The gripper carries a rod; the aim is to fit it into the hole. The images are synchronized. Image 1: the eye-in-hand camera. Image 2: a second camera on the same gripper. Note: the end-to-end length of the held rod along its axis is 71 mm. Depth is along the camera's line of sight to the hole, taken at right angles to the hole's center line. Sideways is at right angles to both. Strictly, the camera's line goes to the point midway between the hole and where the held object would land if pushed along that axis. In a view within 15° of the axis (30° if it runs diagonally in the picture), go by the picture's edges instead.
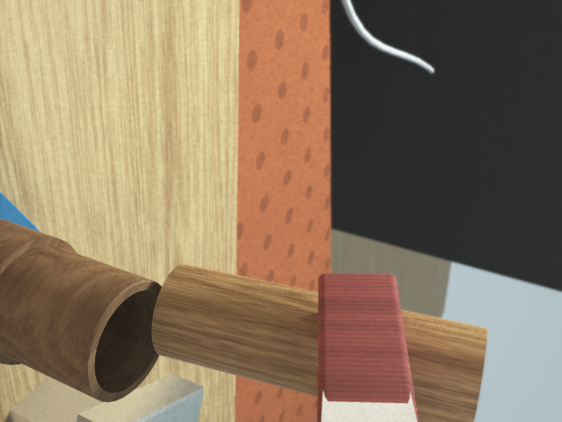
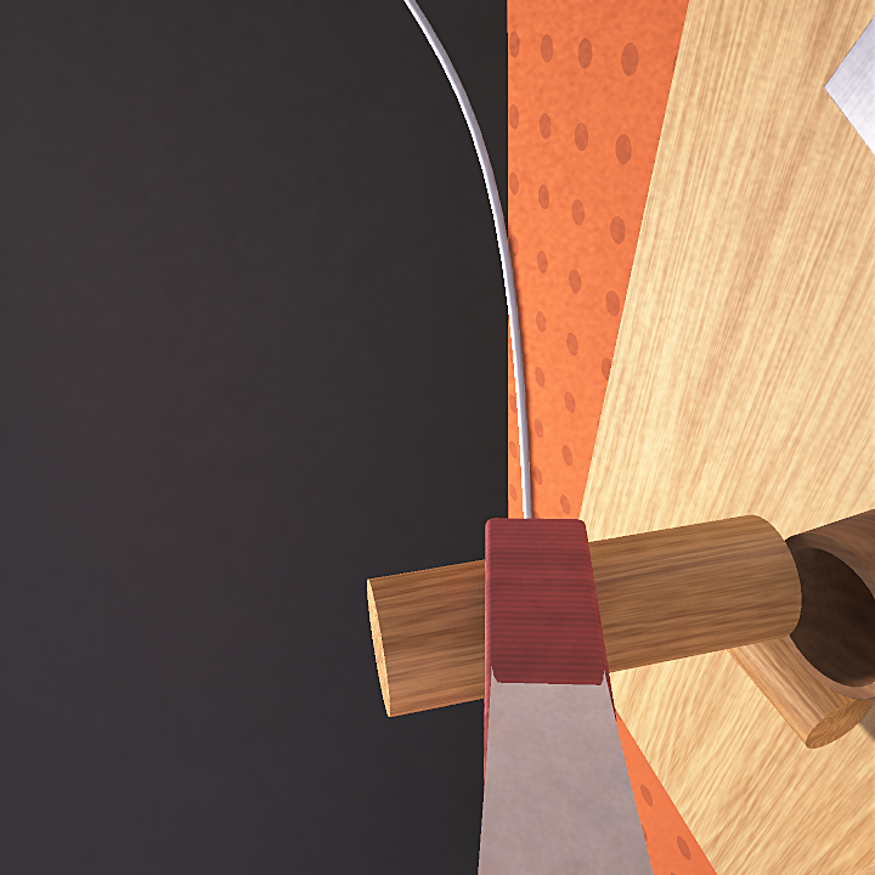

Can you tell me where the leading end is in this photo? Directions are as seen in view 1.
(175, 309)
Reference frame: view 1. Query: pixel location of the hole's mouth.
(132, 341)
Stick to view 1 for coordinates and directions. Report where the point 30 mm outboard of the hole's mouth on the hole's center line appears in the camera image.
(243, 387)
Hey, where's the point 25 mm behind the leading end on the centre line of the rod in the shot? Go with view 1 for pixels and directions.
(271, 332)
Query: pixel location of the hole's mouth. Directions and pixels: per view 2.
(827, 616)
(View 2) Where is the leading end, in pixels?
(761, 575)
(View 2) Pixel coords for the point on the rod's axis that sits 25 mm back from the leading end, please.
(635, 599)
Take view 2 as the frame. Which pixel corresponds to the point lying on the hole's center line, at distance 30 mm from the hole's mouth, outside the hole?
(681, 670)
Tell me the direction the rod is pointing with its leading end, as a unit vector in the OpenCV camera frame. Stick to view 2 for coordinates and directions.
[0.97, -0.14, 0.18]
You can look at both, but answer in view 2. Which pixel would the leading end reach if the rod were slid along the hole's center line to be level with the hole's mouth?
(775, 571)
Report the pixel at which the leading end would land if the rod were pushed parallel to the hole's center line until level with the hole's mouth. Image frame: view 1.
(165, 305)
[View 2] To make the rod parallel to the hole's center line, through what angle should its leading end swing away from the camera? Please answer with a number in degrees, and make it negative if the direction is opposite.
5
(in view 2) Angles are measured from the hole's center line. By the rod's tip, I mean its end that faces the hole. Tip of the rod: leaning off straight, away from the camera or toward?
Toward
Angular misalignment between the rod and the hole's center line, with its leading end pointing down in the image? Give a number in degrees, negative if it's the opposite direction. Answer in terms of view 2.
8
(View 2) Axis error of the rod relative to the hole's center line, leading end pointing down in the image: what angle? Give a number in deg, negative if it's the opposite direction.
8
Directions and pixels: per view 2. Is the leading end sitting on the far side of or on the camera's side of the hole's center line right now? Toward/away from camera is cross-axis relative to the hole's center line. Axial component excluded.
far side
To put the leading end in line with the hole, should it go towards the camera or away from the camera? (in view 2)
towards
